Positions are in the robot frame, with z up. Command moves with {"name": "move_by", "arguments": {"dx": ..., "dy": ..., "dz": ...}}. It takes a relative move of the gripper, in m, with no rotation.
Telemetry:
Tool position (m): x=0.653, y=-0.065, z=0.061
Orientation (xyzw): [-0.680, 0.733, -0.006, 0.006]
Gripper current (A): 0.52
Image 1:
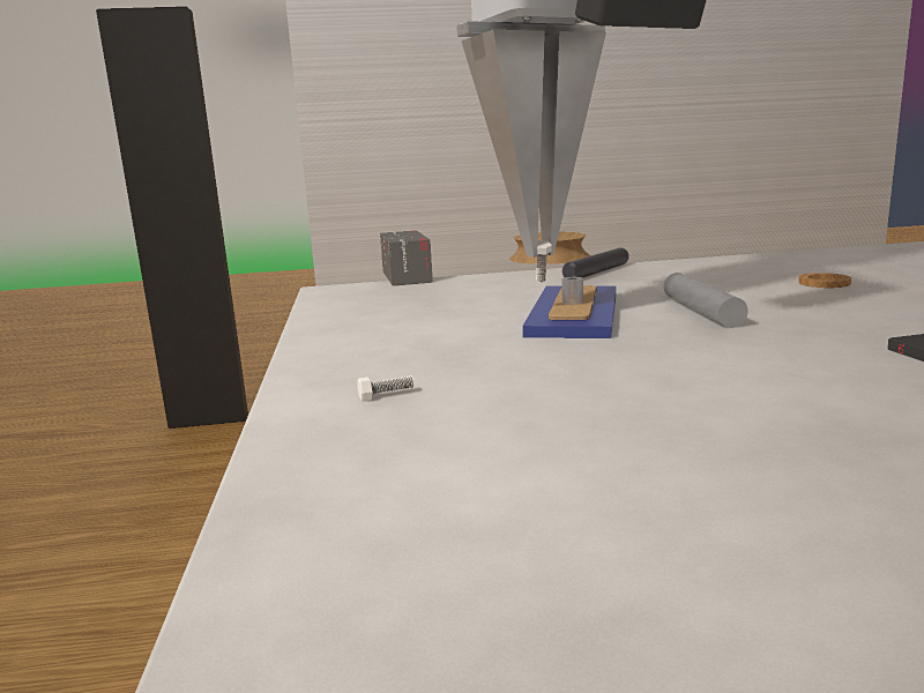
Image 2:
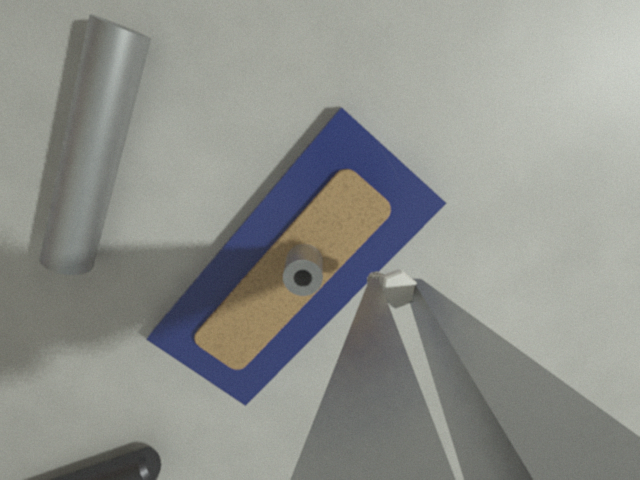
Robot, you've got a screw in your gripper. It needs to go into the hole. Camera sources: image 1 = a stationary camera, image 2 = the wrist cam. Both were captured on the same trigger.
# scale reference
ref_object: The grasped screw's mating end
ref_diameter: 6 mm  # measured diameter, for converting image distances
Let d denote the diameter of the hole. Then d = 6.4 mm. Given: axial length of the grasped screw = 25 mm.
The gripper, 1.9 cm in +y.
{"name": "move_by", "arguments": {"dx": 0.000, "dy": 0.019, "dz": 0.000}}
